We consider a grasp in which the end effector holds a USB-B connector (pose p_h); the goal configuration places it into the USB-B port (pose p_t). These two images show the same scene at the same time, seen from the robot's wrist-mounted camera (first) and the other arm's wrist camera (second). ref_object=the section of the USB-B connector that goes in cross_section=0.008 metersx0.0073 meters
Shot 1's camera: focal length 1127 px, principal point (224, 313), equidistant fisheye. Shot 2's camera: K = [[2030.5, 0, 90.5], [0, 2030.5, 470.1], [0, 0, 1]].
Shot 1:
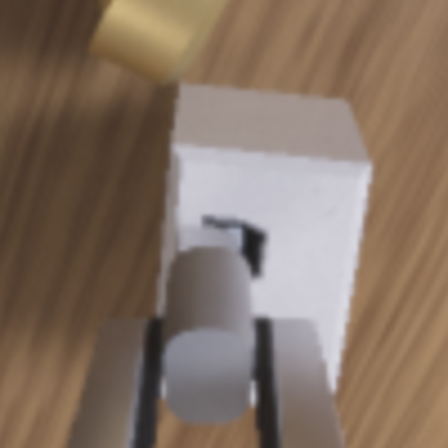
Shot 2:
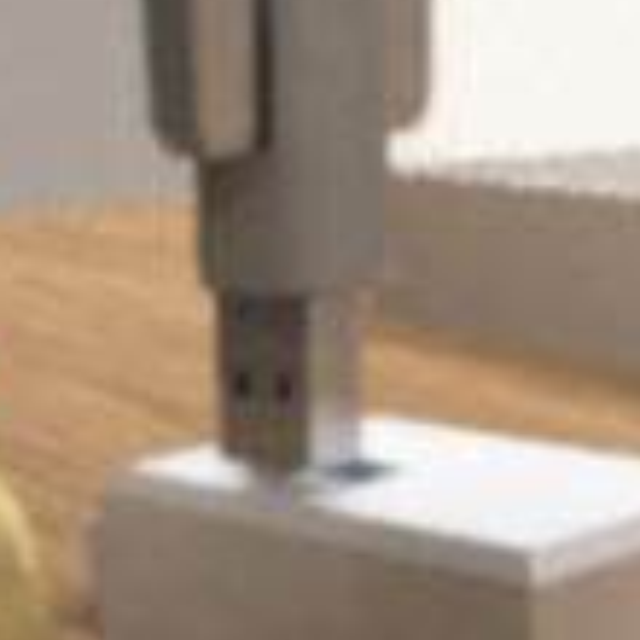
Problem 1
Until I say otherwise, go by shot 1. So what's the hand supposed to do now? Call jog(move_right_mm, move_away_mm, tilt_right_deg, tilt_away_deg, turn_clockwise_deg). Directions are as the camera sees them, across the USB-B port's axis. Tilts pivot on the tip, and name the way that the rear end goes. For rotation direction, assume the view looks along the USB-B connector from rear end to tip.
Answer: jog(3.1, 0.2, 0, 1, 6)
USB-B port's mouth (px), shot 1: (232, 252)
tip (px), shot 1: (209, 254)
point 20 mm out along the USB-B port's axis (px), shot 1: (233, 317)
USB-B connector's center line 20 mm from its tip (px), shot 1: (208, 319)
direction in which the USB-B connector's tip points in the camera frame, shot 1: [-0.01, -0.43, 0.90]
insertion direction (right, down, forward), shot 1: [0.00, -0.44, 0.90]
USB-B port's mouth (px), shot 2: (329, 471)
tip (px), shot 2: (298, 460)
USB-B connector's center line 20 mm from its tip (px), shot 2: (290, 166)
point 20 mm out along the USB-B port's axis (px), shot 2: (323, 182)
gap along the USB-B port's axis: 1 mm
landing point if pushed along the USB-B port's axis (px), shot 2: (299, 479)
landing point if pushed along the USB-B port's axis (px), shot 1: (209, 250)
